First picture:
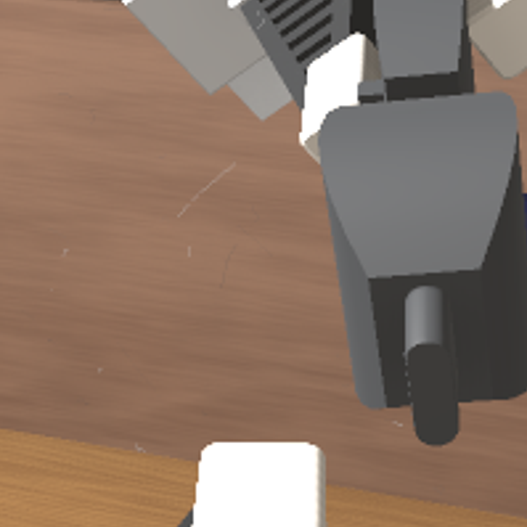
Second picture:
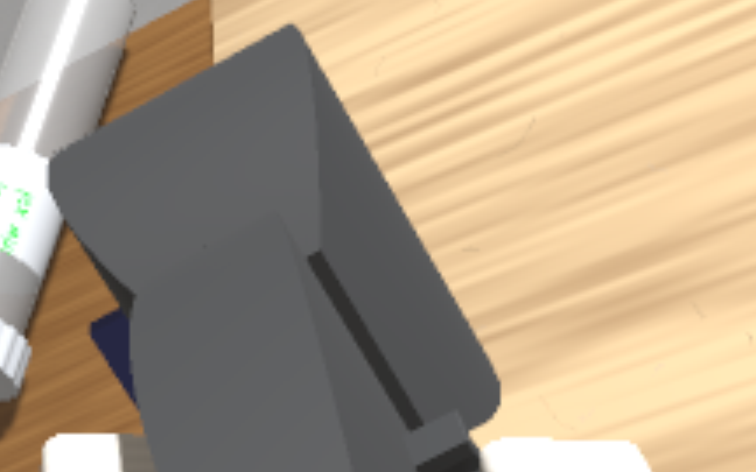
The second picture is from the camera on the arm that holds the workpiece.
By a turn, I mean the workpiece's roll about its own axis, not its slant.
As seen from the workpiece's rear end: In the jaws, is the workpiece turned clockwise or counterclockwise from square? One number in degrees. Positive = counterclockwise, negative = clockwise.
32
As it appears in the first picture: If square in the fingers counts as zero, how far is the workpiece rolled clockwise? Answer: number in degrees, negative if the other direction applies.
32
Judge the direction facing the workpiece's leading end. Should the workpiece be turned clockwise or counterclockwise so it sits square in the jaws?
counterclockwise
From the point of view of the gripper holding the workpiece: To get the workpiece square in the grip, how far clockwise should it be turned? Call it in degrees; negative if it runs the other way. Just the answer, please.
32
